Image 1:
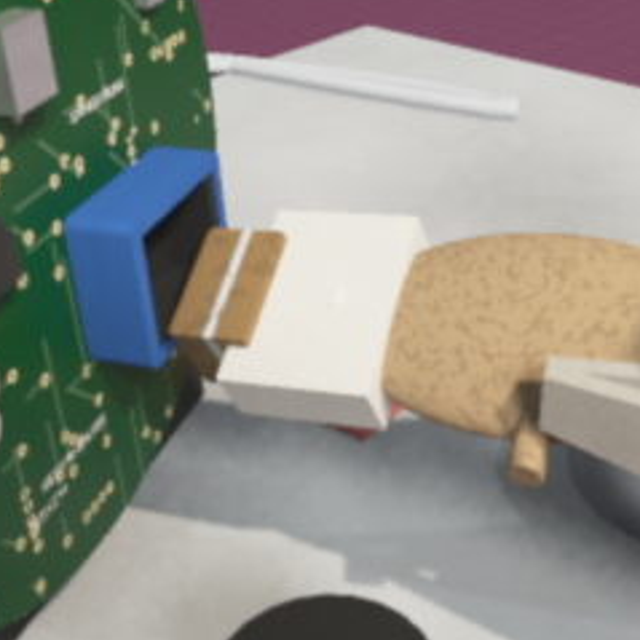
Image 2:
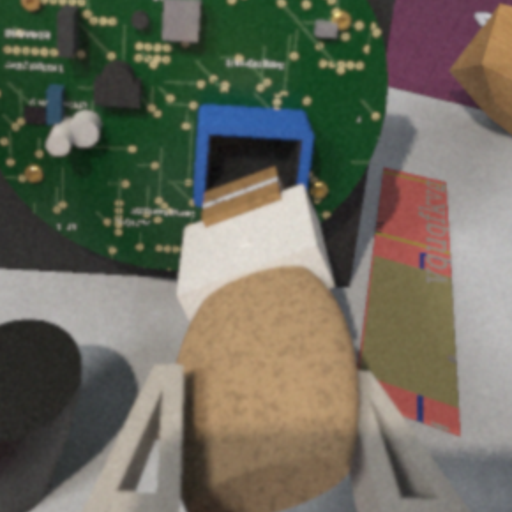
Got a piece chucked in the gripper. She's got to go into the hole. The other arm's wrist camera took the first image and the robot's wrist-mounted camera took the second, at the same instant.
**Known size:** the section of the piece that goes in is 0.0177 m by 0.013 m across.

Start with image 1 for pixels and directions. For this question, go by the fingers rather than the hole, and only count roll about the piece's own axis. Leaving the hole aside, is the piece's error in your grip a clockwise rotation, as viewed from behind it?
No

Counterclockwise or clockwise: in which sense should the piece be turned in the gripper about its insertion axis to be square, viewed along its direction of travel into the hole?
Clockwise

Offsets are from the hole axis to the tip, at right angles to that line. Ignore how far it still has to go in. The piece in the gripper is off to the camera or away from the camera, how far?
Away from the camera, 4 mm.

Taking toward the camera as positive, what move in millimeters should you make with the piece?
4 mm

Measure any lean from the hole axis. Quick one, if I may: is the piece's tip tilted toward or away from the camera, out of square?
Away

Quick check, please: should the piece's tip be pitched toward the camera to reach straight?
Yes

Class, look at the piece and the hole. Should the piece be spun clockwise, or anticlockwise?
clockwise

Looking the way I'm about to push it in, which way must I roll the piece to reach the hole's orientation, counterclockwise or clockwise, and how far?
Clockwise, 27.1°.

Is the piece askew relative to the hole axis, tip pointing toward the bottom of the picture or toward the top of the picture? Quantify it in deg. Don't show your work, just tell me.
2.4° down

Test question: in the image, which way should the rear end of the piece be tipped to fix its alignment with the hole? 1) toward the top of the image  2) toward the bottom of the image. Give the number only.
2
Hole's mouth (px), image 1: [187, 256]
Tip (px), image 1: [206, 304]
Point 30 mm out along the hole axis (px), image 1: [394, 280]
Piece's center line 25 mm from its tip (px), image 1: [370, 318]
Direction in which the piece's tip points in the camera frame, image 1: [-0.93, -0.07, 0.36]
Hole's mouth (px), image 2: [252, 169]
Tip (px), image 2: [250, 202]
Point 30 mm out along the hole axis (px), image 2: [263, 262]
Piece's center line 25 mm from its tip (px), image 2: [254, 274]
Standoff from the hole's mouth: 2 mm
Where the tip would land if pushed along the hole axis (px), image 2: [249, 196]
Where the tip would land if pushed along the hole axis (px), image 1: [193, 303]
